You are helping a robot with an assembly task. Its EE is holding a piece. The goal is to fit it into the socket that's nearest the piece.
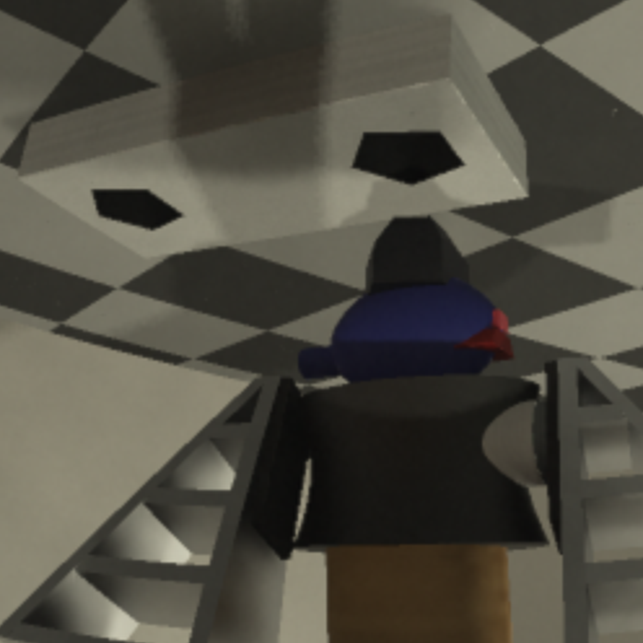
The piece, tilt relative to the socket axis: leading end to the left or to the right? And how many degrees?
1° right
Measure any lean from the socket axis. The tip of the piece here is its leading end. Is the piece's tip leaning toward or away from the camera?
It's leaning away from the camera.
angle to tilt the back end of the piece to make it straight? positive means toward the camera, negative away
-2°
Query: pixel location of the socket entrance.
[406, 157]
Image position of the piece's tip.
[415, 227]
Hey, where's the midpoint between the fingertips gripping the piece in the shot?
[423, 392]
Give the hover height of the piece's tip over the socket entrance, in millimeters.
13
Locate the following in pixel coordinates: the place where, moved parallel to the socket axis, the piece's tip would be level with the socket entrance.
[416, 159]
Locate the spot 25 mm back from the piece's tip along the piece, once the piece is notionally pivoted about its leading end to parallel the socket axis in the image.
[415, 370]
